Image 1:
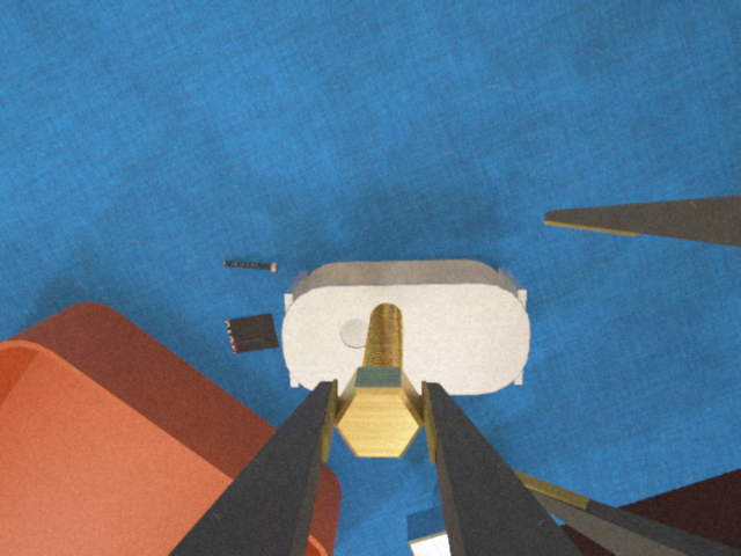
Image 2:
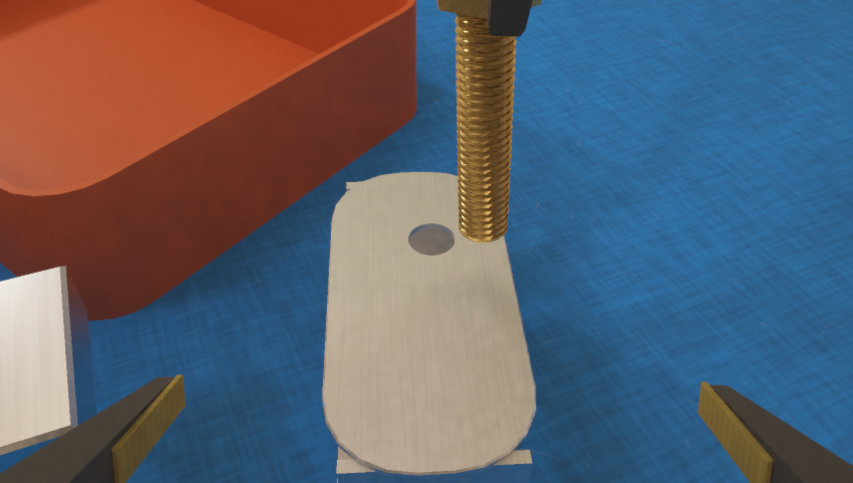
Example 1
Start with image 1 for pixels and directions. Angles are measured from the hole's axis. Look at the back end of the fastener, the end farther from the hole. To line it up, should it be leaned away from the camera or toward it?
Toward it

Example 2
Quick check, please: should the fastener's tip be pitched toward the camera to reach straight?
No

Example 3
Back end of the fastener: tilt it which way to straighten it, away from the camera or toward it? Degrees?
Toward the camera, 2.6°

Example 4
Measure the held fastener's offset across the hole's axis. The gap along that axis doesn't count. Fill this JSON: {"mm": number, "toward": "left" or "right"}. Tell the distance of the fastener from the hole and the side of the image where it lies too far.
{"mm": 11, "toward": "right"}

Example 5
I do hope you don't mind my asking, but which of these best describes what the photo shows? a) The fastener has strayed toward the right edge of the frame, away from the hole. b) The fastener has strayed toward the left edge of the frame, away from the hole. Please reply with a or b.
a

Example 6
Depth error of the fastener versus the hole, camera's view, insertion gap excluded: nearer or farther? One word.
nearer

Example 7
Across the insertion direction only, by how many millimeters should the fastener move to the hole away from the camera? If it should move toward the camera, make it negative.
+13 mm

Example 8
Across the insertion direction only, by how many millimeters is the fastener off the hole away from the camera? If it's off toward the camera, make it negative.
-13 mm
